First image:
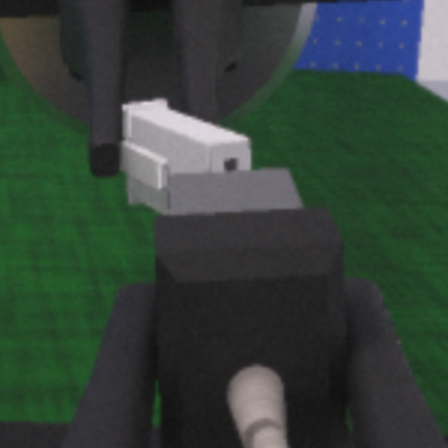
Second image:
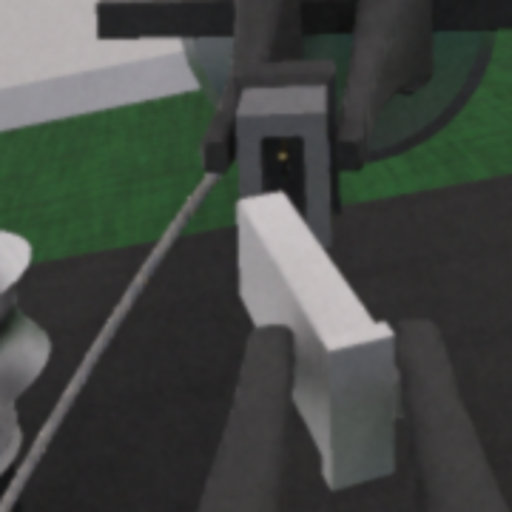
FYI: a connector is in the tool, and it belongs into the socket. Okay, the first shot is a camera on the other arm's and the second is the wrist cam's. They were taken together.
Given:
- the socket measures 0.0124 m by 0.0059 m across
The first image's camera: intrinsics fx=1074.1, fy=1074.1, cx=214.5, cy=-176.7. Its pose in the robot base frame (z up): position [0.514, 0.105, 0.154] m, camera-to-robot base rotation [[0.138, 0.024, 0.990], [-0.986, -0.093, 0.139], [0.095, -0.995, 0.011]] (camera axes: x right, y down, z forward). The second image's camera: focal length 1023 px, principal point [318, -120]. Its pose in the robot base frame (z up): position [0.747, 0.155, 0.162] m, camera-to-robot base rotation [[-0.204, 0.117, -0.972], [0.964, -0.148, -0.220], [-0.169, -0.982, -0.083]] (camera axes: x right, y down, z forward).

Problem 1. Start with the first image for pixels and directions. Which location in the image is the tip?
[232, 192]

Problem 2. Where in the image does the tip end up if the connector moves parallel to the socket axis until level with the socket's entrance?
[248, 261]

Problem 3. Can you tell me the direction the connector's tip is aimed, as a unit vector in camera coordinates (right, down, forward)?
[0.40, -0.11, -0.91]

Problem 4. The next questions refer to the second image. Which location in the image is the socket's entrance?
[283, 181]

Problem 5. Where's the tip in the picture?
[261, 243]

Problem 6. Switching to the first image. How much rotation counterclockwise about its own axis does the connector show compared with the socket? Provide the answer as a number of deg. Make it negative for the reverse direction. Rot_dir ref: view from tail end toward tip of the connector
0

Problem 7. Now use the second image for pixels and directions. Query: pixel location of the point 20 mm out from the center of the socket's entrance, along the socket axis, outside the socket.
[276, 245]

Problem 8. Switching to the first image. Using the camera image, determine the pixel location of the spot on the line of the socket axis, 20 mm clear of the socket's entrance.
[217, 191]

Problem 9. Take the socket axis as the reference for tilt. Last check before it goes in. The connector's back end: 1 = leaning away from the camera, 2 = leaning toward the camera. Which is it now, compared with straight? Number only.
1

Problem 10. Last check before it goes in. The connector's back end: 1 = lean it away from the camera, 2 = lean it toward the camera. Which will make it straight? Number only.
2

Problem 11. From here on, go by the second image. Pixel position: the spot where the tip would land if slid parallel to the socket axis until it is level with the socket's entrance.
[270, 182]

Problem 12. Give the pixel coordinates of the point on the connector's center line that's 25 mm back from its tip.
[341, 378]

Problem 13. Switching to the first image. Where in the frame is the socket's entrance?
[231, 263]

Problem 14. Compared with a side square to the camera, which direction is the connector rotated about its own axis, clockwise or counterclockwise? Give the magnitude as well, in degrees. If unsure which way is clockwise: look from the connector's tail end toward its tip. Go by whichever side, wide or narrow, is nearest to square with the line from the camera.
Clockwise, 31 degrees

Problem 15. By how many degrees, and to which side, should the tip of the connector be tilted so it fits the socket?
21° to the left

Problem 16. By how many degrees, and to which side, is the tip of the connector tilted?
21° to the right

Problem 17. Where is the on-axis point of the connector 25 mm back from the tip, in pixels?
[157, 156]
